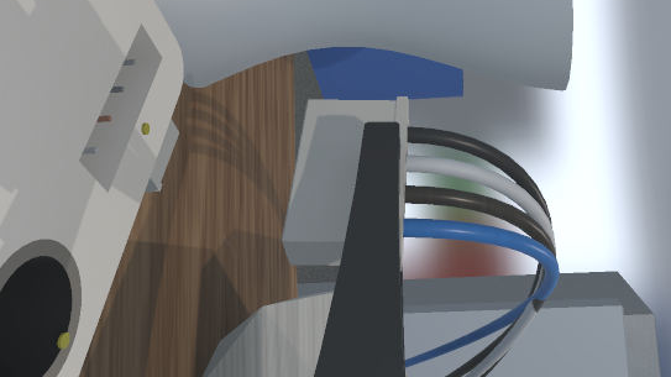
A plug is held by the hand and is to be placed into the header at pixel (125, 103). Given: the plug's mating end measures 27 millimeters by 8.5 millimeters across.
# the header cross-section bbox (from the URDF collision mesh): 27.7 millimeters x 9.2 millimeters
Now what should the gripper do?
Tilt the plug's back end 3.7 degrees toward the top of the picture and 5.2 degrees nearer to the camera, pivoting on its leading end. Move the plug 13.9 mm toward the top of the picture and 8.5 mm nearer to the camera. Then slide it straight in.
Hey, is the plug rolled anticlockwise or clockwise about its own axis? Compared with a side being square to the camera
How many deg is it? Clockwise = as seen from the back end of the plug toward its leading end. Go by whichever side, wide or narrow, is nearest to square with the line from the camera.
Clockwise, 30.6 degrees
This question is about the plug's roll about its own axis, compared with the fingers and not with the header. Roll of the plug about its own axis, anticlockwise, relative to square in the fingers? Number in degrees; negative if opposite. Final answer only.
0.0
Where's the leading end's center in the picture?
[298, 177]
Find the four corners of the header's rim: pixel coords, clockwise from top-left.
[141, 23], [162, 57], [108, 193], [78, 160]
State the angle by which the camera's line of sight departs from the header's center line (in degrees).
60.0 degrees
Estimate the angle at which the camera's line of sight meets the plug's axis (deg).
78.7 degrees
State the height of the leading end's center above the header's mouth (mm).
26.2 mm
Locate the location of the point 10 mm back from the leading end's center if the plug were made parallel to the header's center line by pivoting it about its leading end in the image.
[356, 174]
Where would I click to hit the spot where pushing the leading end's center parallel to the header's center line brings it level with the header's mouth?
[150, 184]
